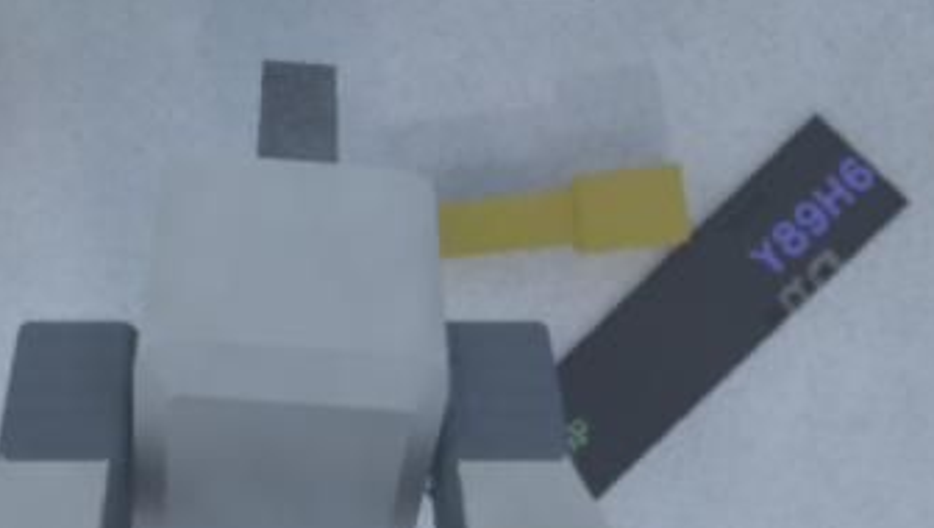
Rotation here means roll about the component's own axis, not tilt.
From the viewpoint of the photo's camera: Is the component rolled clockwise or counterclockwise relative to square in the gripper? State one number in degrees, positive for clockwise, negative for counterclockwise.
5
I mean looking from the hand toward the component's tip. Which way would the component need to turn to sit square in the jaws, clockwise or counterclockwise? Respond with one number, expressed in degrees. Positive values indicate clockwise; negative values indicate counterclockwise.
-5
